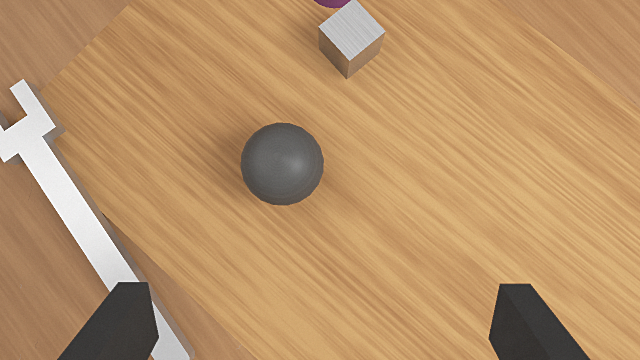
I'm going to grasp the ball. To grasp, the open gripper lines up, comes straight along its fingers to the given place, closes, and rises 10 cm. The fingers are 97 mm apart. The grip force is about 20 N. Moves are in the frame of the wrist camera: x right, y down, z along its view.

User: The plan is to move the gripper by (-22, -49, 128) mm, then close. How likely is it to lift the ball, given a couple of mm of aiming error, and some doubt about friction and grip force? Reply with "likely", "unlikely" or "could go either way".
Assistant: could go either way

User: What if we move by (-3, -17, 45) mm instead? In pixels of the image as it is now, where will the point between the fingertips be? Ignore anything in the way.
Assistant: (315, 227)

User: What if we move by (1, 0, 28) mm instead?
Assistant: (324, 281)

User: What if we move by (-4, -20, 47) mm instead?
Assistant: (312, 221)
